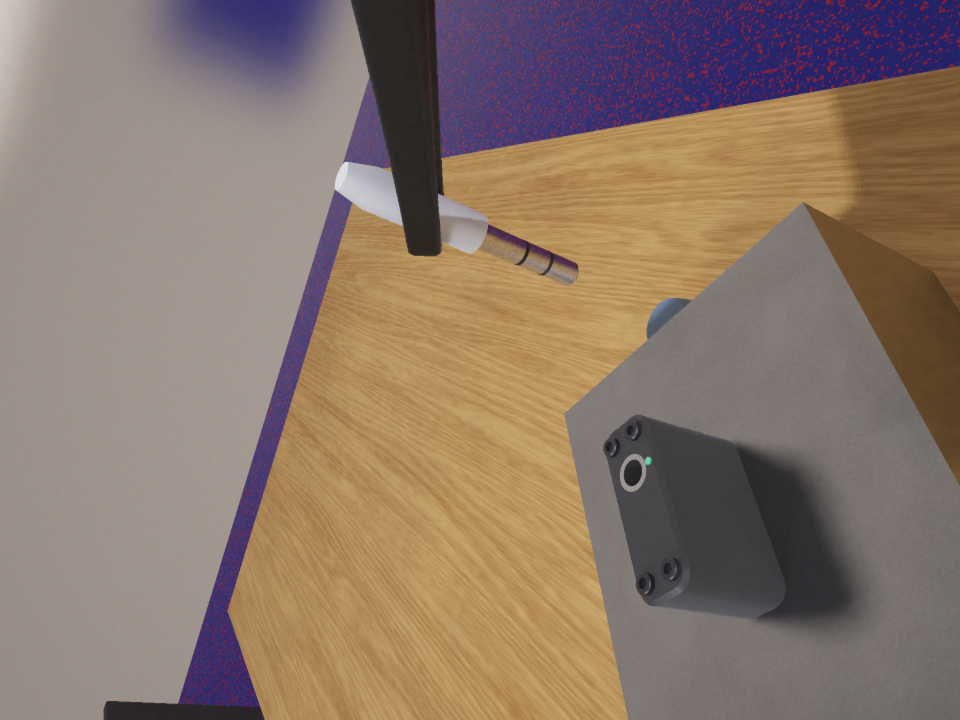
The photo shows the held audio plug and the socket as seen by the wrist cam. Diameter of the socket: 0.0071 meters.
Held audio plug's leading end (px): (573, 275)
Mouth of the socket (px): (632, 472)
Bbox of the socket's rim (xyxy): [623, 459, 642, 486]
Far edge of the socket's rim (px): (624, 468)
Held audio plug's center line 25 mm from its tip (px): (493, 241)
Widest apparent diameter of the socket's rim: 27 px
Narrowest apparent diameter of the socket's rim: 18 px
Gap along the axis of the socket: 29.4 mm
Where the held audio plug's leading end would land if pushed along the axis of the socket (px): (658, 307)
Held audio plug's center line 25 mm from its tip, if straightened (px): (490, 243)
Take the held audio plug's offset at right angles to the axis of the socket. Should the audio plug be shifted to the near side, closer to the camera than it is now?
Yes
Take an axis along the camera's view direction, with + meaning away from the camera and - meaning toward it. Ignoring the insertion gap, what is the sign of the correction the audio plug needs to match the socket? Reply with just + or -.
-
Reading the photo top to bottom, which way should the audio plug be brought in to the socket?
Toward the bottom
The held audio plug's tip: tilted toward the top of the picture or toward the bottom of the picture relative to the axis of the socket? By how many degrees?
1° down
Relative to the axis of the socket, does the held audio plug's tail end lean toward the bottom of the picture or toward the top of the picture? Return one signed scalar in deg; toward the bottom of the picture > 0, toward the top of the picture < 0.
-1
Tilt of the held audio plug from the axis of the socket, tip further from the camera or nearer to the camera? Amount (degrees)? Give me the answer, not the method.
2° further
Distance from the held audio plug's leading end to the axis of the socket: 45.4 mm
